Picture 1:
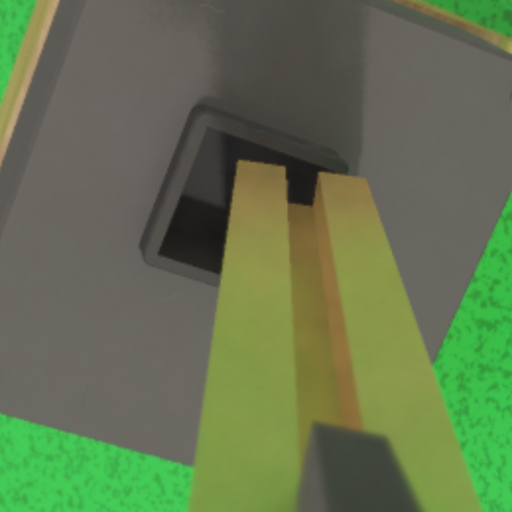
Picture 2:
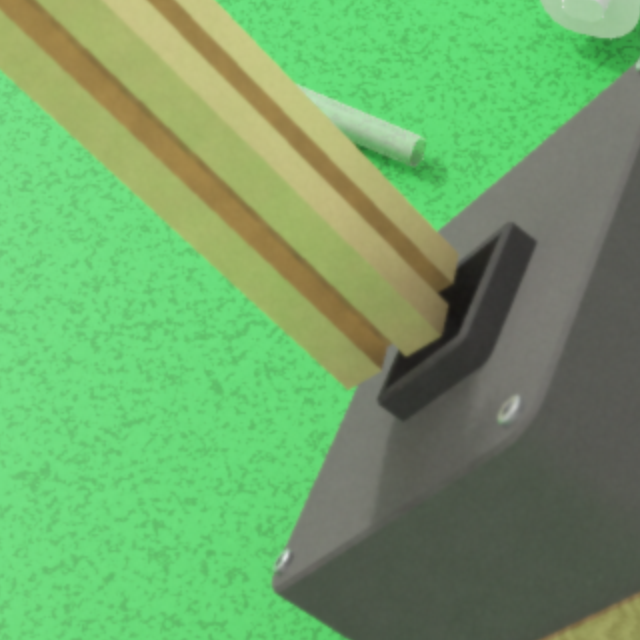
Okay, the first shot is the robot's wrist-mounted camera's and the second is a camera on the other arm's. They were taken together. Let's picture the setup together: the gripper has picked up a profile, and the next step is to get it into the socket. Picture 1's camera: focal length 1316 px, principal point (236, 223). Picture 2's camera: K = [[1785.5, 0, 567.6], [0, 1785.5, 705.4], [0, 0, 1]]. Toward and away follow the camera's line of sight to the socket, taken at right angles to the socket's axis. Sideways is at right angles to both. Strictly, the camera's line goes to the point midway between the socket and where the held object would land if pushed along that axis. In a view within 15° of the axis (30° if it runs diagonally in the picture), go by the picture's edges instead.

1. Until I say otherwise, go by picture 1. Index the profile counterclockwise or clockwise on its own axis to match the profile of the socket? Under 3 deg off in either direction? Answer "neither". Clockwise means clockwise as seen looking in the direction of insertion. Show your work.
Across its leading end, its midline runs from (229, 222) to (355, 240)
Matched to the socket, that would run from (232, 208) to (351, 254)
So it's rolled about 13° counterclockwise
Final answer: Clockwise
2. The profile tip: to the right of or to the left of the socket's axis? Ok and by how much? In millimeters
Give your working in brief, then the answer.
Leading end at (292, 231), socket at (246, 213)
Gap along the axis ≈ 2.8 mm
Pushed straight in, it lands at (288, 226)
Its miss has a component of 42.5 px right
Scale that way ≈ 6.23 px/mm
Offset = 42.5 / 6.23 = 6.8 mm
Final answer: Right, 6.8 mm
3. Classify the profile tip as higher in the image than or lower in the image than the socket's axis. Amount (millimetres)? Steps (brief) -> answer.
Leading end at (292, 231), socket at (246, 213)
Gap along the axis ≈ 2.8 mm
Pushed straight in, it lands at (288, 226)
Its miss has a component of 15.3 px toward the bottom of the picture
Scale that way ≈ 6.05 px/mm
Offset = 15.3 / 6.05 = 2.5 mm
Final answer: Lower, 2.5 mm
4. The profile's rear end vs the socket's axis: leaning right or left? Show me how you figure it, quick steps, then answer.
Leading end at (292, 231)
50 mm back along its center line: (298, 329)
If it were straight, that would be at (379, 361)
The difference has a component of 79.6 px left
At about 8.11 px/mm, that's 79.6 / 8.11 = 9.8 mm
Its rear end leans asin(9.8 / 50) = 11° that way, so its leading end points right
Final answer: Left
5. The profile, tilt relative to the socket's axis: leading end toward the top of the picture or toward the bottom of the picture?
Down
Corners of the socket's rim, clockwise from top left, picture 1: (207, 126), (335, 171), (283, 295), (157, 254)
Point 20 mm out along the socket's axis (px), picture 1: (271, 255)
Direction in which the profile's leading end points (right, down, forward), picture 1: [0.03, -0.23, 0.97]
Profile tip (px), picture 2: (403, 322)
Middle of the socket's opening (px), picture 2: (442, 312)
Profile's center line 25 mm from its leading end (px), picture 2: (293, 213)
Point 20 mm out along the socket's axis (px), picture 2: (338, 235)
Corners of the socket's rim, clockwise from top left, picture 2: (427, 291), (501, 232), (458, 335), (384, 391)
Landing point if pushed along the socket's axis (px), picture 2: (417, 332)
